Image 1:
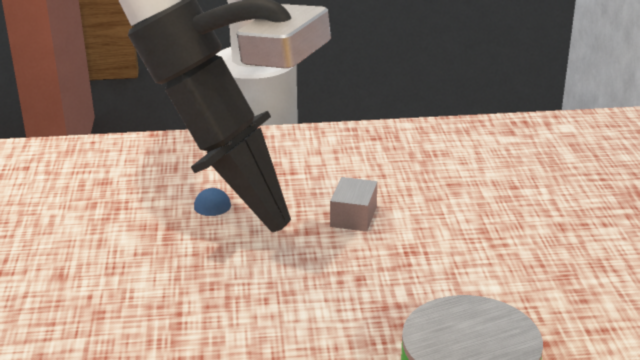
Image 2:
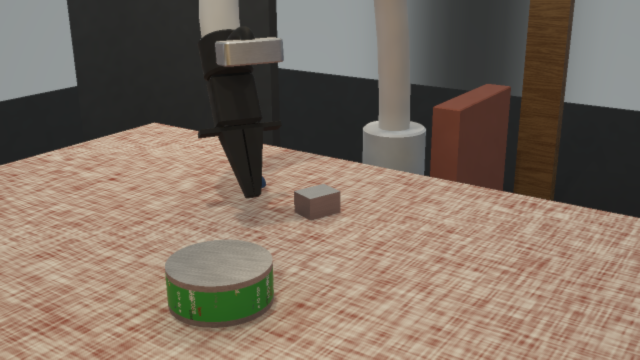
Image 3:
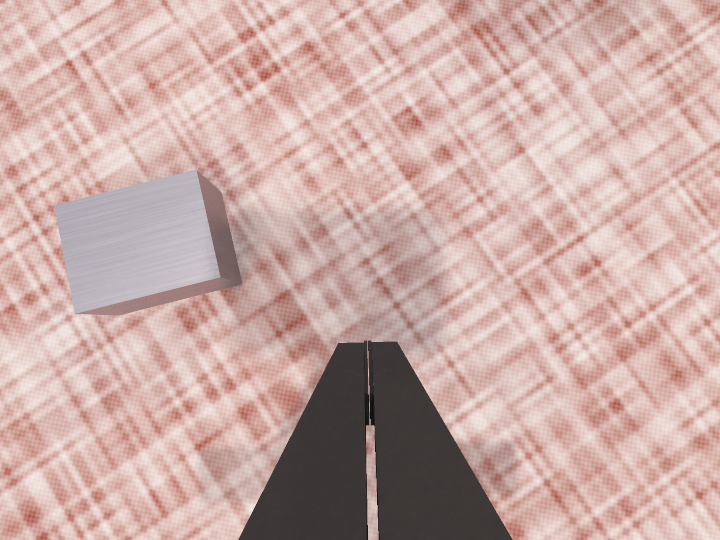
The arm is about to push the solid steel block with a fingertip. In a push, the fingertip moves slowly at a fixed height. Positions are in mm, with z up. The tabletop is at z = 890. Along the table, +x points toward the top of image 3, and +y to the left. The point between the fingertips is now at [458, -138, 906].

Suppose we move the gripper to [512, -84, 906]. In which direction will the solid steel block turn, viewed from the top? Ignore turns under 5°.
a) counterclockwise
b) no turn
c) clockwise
a
